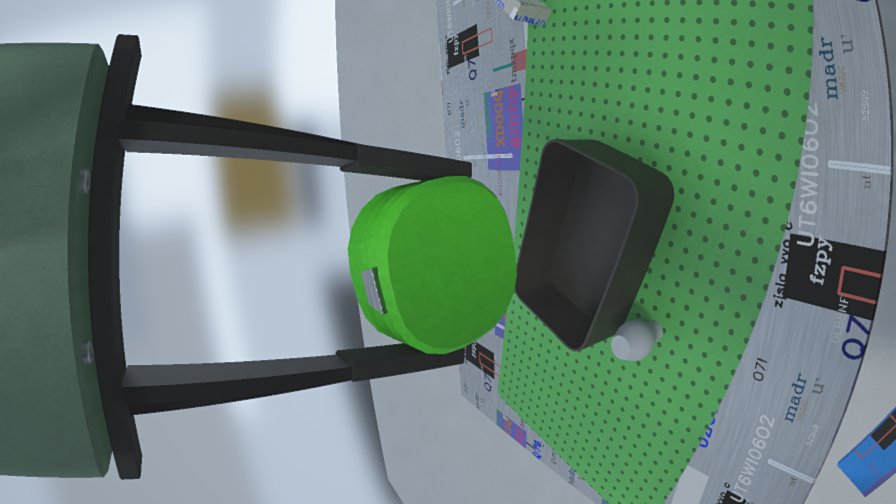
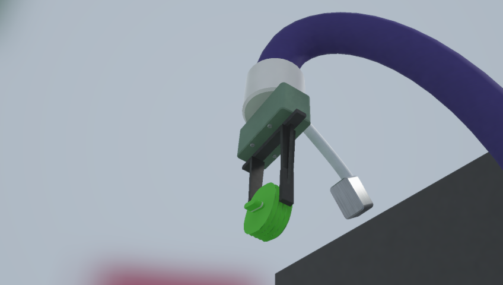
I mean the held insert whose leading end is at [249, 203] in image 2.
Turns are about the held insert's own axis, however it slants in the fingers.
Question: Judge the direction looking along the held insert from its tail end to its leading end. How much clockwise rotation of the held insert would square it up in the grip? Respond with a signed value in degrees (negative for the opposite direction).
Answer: 17
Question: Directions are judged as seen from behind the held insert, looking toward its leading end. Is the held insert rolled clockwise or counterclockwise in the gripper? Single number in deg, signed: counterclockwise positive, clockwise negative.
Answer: 17
